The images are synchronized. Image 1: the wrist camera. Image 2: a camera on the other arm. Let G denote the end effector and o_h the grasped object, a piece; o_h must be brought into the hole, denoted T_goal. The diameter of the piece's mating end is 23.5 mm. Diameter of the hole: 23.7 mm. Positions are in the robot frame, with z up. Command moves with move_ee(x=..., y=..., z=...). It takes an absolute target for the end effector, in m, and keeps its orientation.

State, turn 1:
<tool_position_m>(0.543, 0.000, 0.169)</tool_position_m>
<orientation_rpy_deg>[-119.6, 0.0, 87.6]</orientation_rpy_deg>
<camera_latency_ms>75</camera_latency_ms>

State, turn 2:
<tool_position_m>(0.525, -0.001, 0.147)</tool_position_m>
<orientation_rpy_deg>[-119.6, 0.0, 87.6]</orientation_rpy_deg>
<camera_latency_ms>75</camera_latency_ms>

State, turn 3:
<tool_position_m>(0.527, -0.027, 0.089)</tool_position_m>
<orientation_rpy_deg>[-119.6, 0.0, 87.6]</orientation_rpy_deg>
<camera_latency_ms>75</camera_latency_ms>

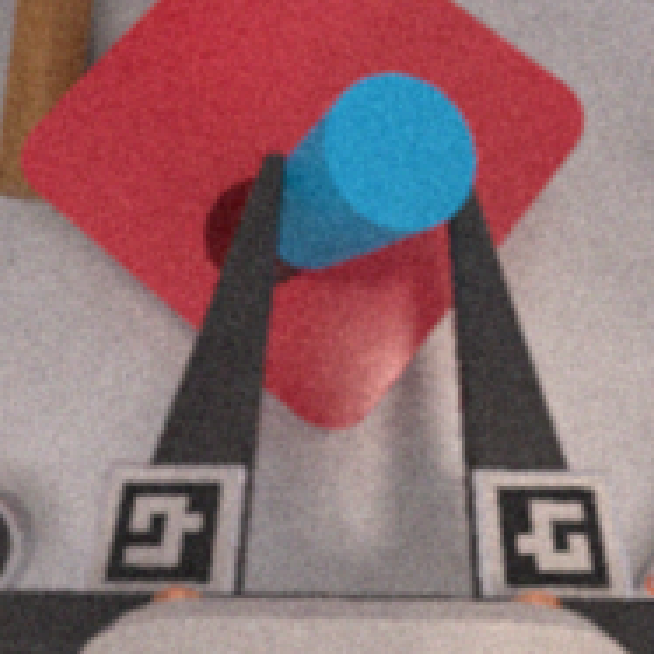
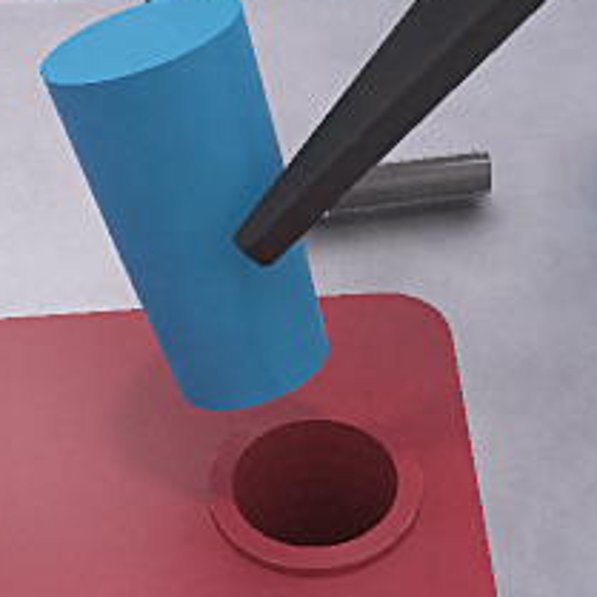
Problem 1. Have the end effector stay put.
move_ee(x=0.527, y=-0.027, z=0.089)
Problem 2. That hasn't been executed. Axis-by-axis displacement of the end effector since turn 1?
(-0.016, -0.027, -0.080)
